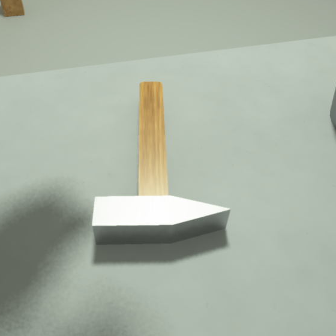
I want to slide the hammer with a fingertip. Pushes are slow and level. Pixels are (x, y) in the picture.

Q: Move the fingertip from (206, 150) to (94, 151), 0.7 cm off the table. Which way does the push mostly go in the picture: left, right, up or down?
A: left

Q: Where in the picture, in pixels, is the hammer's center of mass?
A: (149, 211)

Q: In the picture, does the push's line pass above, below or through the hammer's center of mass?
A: Above it

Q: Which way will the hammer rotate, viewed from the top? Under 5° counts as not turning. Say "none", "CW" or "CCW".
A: CCW
